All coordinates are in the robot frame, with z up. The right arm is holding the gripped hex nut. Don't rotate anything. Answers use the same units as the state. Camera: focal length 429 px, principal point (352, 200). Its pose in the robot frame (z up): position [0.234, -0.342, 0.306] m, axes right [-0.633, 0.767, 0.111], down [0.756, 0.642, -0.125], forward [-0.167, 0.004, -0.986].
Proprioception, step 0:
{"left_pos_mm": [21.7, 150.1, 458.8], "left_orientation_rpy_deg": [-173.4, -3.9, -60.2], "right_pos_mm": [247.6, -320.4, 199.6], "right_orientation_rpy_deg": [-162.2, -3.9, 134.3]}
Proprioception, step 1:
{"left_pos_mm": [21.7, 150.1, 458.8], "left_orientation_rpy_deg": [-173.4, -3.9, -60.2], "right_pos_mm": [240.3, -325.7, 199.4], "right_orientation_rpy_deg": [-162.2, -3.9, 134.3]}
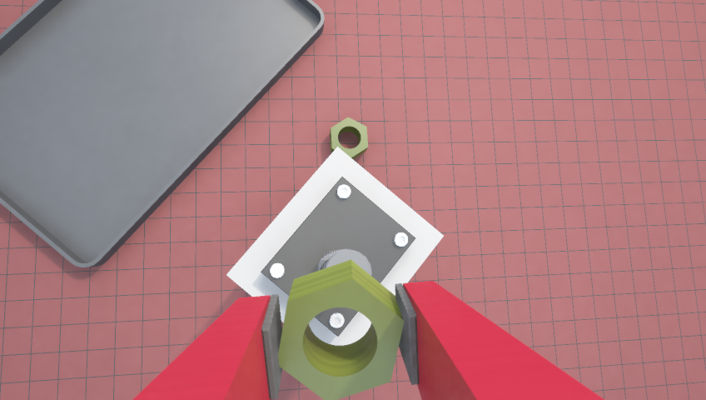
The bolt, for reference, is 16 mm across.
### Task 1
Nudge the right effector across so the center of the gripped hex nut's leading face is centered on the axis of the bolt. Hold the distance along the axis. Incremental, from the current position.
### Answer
[-10.2, -1.8, 0.0]
